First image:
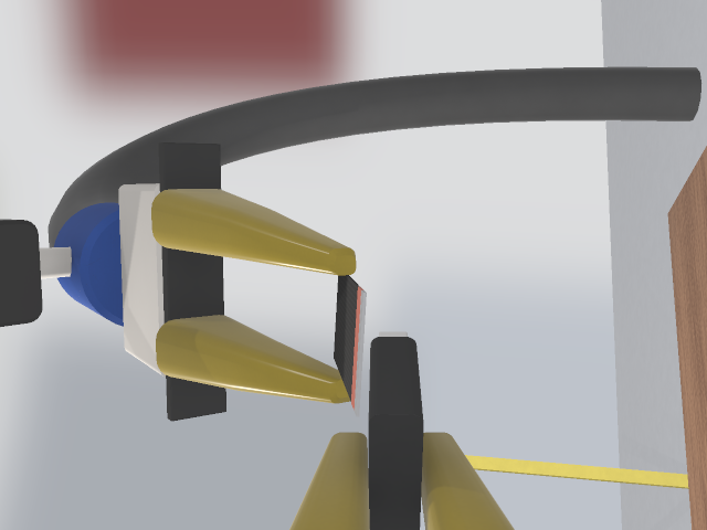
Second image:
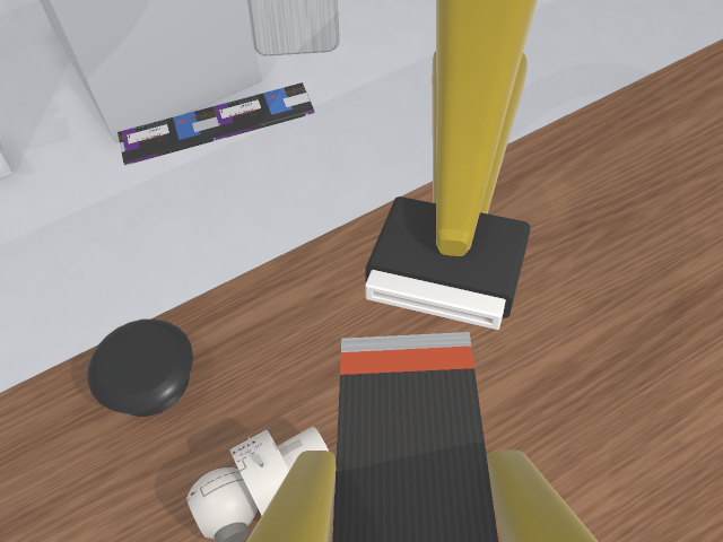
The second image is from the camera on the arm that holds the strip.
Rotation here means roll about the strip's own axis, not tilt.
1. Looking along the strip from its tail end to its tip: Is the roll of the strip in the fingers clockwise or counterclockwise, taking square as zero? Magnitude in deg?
Counterclockwise, 4°

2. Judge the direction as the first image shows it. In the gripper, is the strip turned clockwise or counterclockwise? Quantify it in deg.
Clockwise, 4°

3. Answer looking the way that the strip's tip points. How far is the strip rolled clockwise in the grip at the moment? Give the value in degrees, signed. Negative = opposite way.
-4

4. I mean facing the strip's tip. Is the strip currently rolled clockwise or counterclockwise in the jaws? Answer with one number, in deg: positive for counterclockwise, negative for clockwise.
-4
